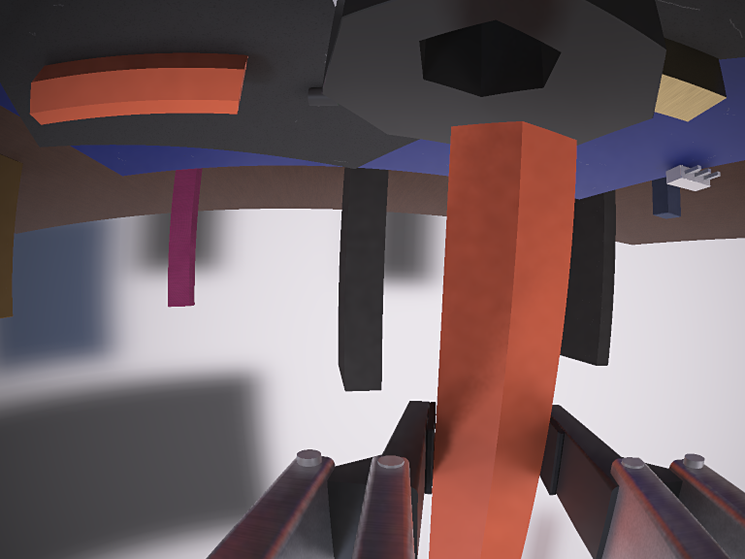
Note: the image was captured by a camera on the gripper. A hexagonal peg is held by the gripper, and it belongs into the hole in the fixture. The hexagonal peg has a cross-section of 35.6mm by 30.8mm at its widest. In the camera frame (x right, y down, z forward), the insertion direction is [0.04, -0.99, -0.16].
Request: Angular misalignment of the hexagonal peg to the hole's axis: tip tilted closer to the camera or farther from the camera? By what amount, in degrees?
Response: 7° closer
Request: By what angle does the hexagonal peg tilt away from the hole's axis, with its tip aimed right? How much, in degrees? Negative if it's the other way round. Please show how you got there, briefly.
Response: Tip at x=510, y=140
50 mm back along its center line: x=498, y=326
If it were straight, that would be at x=504, y=329
The difference has a component of 6.2 px left
At about 3.81 px/mm, that's 6.2 / 3.81 = 1.6 mm
Its rear end leans asin(1.6 / 50) = 2° that way, so its tip points right
So: 2
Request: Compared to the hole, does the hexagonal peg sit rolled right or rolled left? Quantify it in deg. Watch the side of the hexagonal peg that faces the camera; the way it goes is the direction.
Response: 0°
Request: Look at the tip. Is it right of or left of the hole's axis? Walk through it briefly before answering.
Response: Tip at x=510, y=140, hole at x=487, y=64
Gap along the axis ≈ 22.0 mm
Pushed straight in, it lands at x=509, y=72
Its miss has a component of 21.6 px right
Scale that way ≈ 3.7 px/mm
Offset = 21.6 / 3.7 = 5.8 mm
So: Right
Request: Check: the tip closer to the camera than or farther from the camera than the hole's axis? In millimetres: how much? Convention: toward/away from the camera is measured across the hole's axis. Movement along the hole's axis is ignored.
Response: 4.2 mm farther
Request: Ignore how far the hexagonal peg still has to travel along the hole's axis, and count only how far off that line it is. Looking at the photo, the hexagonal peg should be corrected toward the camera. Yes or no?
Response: Yes
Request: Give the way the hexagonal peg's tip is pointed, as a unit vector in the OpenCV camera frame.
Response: [0.05, -0.96, -0.28]
